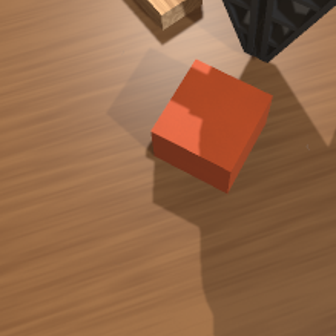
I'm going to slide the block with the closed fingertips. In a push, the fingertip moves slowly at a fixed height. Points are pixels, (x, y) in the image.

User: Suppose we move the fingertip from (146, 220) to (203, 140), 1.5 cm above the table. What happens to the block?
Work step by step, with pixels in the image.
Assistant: In the image, it goes mostly up.
The center of mass is at (211, 127).
The push's line passes through the center of mass.
Pushing up, through the center of mass, slides it with almost no turn.
Answer: It slides along with almost no turn.
